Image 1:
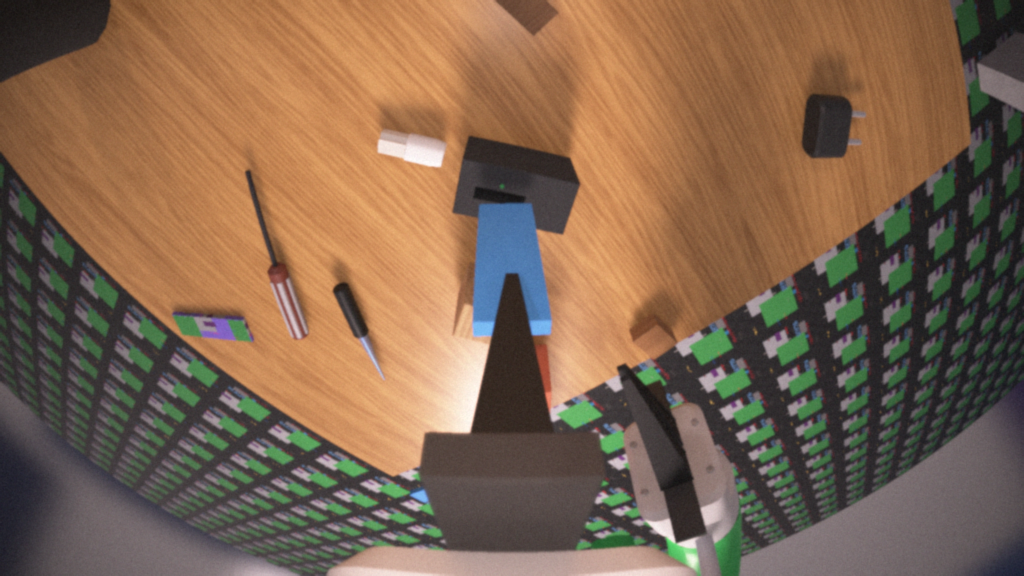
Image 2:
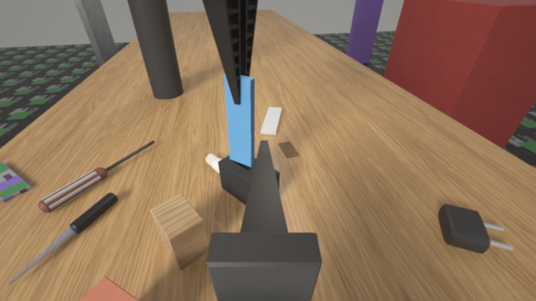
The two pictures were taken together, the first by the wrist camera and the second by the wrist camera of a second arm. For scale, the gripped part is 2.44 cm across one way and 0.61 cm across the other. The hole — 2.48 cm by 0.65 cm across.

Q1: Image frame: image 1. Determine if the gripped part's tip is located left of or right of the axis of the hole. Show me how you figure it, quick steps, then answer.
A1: Tip at (505, 209), hole at (499, 197)
Gap along the axis ≈ 6.5 mm
Pushed straight in, it lands at (505, 203)
Its miss has a component of 6.2 px right
Scale that way ≈ 2.07 px/mm
Offset = 6.2 / 2.07 = 3.0 mm
Answer: right

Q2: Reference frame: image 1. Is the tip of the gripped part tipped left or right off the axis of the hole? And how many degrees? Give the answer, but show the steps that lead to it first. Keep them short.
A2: Tip at (505, 209)
50 mm back along its center line: (508, 267)
If it were straight, that would be at (505, 270)
The difference has a component of 3.3 px right
At about 2.68 px/mm, that's 3.3 / 2.68 = 1.2 mm
Its tail end leans asin(1.2 / 50) = 1° that way, so its tip points left
Answer: 1 degree left

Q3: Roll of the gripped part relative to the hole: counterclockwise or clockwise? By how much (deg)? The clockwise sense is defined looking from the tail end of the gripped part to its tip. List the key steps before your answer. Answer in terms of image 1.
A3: Across its tip, its midline runs from (479, 209) to (531, 209)
Matched to the hole, that would run from (480, 204) to (530, 214)
So it's rolled about 13° counterclockwise
Answer: 13 degrees counterclockwise

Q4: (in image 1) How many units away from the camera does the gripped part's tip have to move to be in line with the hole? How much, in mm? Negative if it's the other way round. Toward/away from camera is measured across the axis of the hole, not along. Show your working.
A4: Image 1: tip at (505, 209), hole at (499, 197)
Image 2: tip at (242, 161), hole at (241, 163)
Let g be the gap along the axis, d the offset away from image 1's camera, and s the offset to the right in image 1
s ≈ 3.0 mm
In image 1 it looks 5.7 mm out along the axis: 0.43 g + 0.9 d - 0.02 s = 5.7
In image 2 it looks 2.3 mm out along the axis: 0.78 g - 0.5 d - 0.38 s = 2.3
Solving: g = 6.5 mm, d = 3.3 mm
Answer: -3.3
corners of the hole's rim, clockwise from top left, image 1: (475, 186), (526, 196), (522, 208), (472, 198)
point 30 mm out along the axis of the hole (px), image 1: (498, 227)
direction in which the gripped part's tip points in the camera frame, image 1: [-0.04, -0.59, 0.81]
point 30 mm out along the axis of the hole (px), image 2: (239, 138)
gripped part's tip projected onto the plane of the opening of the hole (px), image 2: (242, 166)
